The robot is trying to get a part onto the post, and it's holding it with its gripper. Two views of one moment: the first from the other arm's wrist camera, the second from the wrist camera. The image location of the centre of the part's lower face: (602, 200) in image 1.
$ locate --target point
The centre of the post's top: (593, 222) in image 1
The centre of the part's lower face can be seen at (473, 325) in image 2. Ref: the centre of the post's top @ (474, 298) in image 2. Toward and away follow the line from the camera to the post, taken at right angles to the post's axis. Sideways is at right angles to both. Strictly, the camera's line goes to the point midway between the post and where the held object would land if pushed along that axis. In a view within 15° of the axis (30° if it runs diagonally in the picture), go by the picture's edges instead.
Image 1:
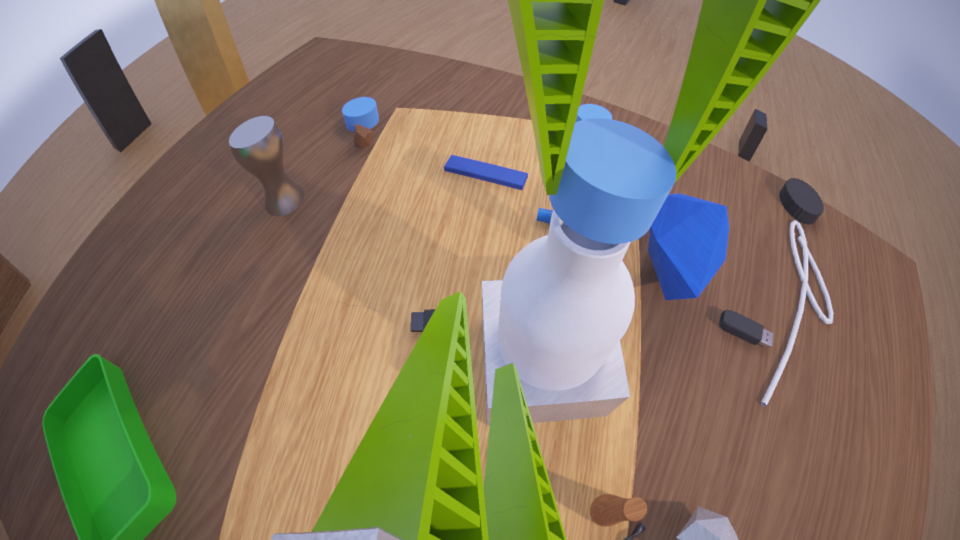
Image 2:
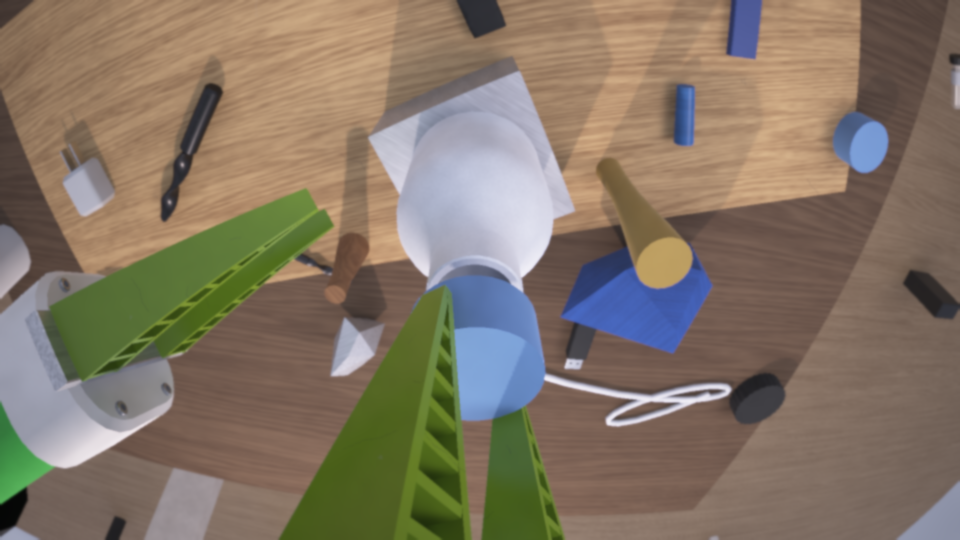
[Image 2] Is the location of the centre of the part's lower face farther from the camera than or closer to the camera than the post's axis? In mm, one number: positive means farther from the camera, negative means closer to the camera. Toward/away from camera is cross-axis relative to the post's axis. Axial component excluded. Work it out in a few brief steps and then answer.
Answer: Image 2: leading end at (473, 325), post at (474, 298)
Image 1: leading end at (602, 200), post at (593, 222)
Let g be the gap along the axis, d the offset away from image 2's camera, and s the offset to the right in image 2
s ≈ -0.5 mm
In image 2 it looks 7.8 mm out along the axis: 0.6 g + 0.8 d = 7.8
In image 1 it looks 0.6 mm across the axis (right is positive): 1.0 d - 0.02 s = 0.6
Solving: g = 12.2 mm, d = 0.6 mm
Answer: 0.6
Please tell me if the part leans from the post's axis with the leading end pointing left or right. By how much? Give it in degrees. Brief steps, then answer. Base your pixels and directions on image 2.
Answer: Leading end at (473, 325)
20 mm back along its center line: (474, 377)
If it were straight, that would be at (472, 375)
The difference has a component of 2.1 px right
At about 3.89 px/mm, that's 2.1 / 3.89 = 0.5 mm
Its back end leans asin(0.5 / 20) = 1° that way, so its leading end points left
Answer: left, 1°
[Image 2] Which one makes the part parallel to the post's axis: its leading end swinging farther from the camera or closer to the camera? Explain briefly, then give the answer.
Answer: If it were straight, the part would be seen about 40° from end-on
It's seen about 43° from end-on
Its back end leans 43 - 40 = 3° farther from the camera, so its leading end points closer to the camera
Answer: farther
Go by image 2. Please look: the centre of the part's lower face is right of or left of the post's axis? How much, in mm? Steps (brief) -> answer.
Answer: Leading end at (473, 325), post at (474, 298)
Gap along the axis ≈ 12.2 mm
Pushed straight on, it lands at (473, 299)
Its miss has a component of 1.5 px left
Scale that way ≈ 3.26 px/mm
Offset = 1.5 / 3.26 = 0.5 mm
Answer: left, 0.5 mm
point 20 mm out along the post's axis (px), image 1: (605, 182)
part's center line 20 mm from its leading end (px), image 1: (619, 155)
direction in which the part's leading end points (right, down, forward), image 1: [-0.06, 0.54, 0.84]
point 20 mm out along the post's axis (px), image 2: (474, 341)
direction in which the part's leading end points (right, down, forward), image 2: [-0.03, -0.59, 0.81]
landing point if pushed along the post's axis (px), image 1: (594, 223)
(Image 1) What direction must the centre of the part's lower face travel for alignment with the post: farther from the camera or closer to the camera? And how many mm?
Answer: farther, 0.4 mm
